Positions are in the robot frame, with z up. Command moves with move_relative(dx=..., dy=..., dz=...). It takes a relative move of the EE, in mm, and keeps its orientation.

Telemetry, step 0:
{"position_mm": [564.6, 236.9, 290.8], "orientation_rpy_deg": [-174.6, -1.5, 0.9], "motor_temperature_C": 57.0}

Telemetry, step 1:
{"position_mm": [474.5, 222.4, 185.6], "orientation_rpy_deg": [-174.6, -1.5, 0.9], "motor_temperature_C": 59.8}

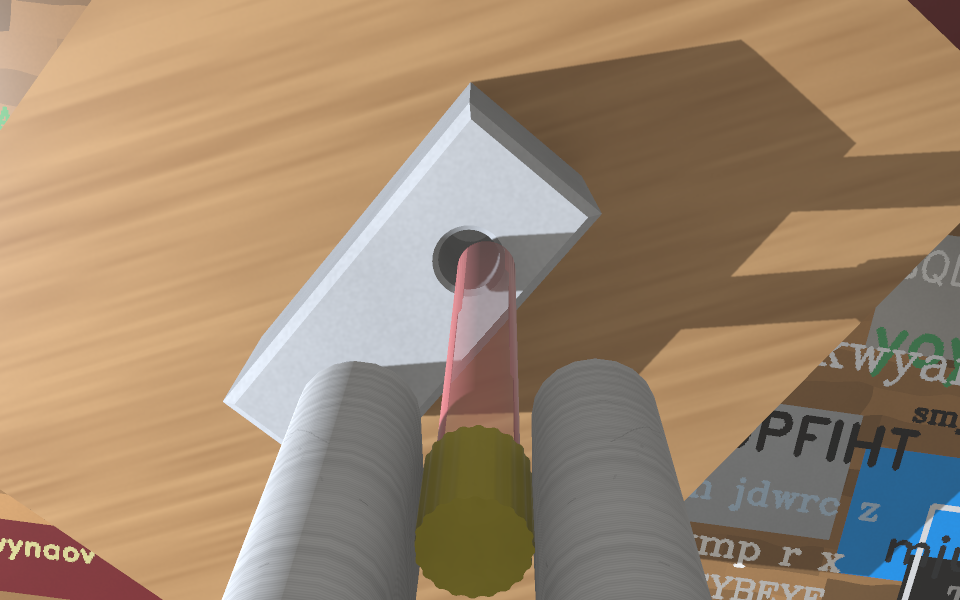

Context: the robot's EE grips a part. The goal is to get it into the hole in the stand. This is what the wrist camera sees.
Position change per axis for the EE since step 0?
[-90.1, -14.5, -105.2]
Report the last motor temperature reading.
59.8 C
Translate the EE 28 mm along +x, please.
move_relative(dx=28.0, dy=0.0, dz=0.0)
